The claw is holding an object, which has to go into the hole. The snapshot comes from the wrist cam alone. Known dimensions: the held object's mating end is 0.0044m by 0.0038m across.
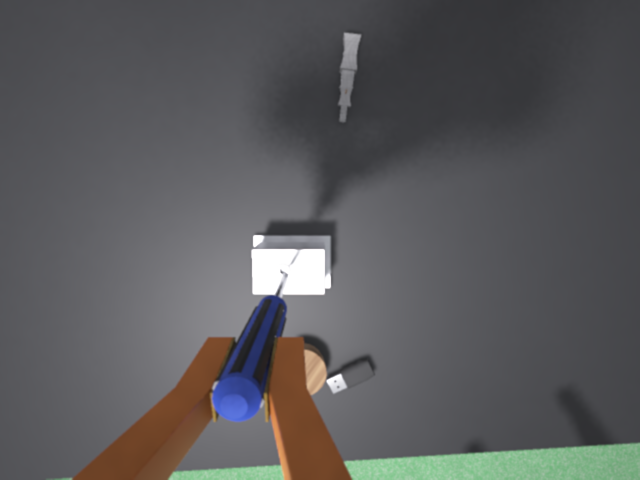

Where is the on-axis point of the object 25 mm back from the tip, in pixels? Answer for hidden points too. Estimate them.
(280, 287)
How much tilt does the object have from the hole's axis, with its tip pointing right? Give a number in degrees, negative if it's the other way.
1
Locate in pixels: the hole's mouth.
(282, 271)
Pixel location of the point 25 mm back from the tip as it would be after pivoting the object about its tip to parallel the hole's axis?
(281, 286)
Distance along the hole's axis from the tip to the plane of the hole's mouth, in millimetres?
Hard to tell when looking along the axis: roughly 6 to 30 mm. A side view would help.
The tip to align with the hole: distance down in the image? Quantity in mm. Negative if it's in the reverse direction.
-0.4
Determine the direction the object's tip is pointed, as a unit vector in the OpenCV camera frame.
[0.01, -0.17, 0.99]
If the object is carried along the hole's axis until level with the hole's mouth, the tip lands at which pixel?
(287, 271)
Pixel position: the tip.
(285, 275)
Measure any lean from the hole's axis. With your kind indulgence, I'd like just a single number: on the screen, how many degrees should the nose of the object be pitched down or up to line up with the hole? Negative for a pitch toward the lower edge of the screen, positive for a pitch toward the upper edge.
-2°
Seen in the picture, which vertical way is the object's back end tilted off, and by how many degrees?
Down, 2°
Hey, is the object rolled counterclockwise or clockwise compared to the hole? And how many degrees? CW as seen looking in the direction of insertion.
Can't tell exactly from this view: somewhere between 27 degrees clockwise and 7 degrees counterclockwise. A closer look or another angle would help.
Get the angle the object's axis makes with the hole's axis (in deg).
2
